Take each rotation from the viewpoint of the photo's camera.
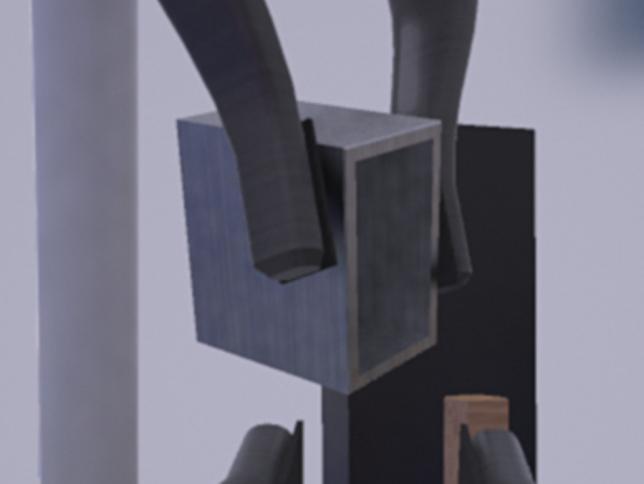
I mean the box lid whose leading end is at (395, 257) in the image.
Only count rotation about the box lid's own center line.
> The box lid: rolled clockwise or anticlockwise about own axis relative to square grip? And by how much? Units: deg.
20.4 deg anticlockwise
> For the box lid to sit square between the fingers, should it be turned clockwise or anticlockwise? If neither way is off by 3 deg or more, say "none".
Clockwise
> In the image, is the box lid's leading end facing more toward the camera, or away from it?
Toward
